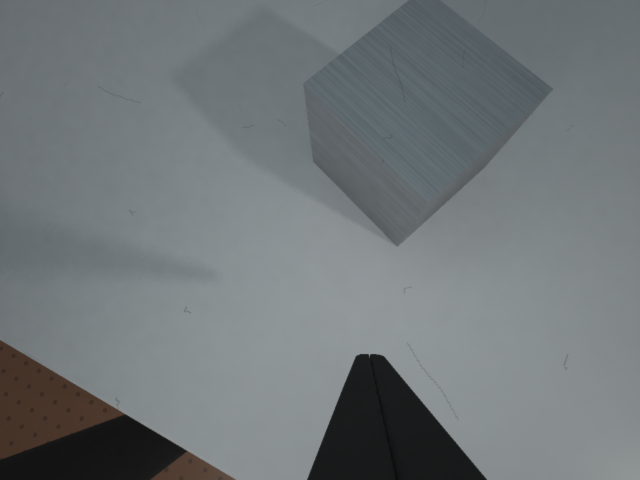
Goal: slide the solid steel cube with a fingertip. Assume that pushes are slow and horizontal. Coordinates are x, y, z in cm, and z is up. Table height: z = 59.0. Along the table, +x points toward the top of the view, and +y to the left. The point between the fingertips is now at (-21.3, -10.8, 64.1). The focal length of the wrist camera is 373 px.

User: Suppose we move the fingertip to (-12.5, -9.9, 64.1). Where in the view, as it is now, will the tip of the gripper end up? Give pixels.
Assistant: (336, 97)

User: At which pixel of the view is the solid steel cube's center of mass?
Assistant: (409, 132)

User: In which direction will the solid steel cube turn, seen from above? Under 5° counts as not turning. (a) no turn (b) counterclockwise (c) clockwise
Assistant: c
